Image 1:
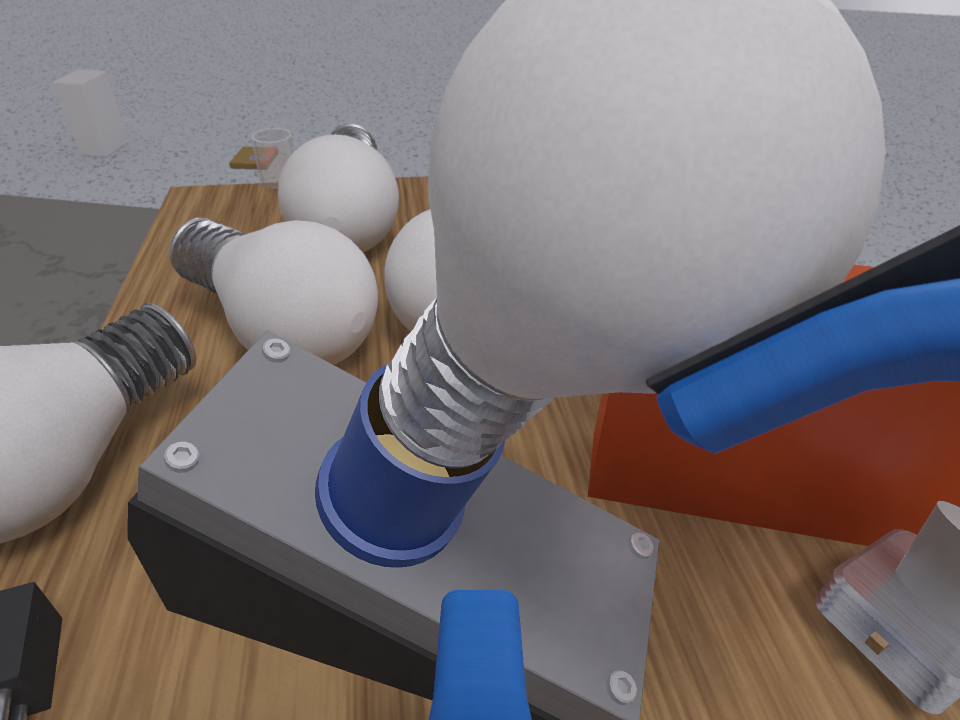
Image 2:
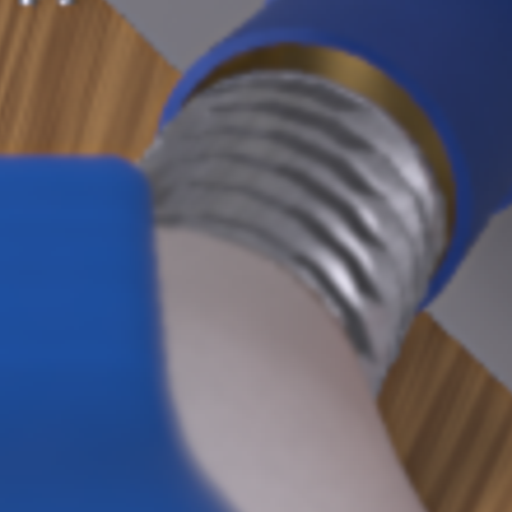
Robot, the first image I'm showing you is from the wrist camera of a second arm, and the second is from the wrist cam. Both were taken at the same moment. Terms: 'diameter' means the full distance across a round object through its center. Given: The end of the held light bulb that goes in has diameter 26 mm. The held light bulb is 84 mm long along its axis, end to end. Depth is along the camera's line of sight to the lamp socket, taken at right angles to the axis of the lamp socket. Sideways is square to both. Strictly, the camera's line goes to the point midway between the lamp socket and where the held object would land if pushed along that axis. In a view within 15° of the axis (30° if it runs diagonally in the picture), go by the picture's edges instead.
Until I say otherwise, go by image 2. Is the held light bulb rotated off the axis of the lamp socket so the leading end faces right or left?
left
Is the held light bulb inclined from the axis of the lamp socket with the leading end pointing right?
no
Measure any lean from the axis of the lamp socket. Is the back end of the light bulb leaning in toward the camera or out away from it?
away
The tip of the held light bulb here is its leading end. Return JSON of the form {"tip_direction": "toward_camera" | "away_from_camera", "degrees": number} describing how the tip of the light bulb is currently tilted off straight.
{"tip_direction": "toward_camera", "degrees": 2}
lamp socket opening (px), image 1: (435, 416)
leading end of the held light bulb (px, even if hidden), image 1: (439, 409)
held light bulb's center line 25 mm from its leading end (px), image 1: (507, 332)
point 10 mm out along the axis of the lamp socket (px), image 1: (453, 384)
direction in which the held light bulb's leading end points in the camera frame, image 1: [-0.48, 0.55, 0.69]
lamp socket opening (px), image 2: (308, 187)
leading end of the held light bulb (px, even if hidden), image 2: (299, 198)
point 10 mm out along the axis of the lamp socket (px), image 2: (262, 237)
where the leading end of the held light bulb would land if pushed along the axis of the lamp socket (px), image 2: (309, 188)
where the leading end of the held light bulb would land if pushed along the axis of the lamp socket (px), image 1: (435, 416)
